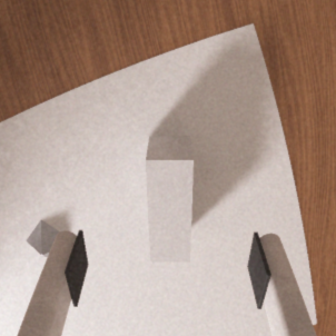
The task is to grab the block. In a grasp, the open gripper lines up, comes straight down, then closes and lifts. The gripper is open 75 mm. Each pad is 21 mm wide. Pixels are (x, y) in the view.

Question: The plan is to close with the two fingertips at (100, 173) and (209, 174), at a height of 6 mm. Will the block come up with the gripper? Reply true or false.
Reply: true
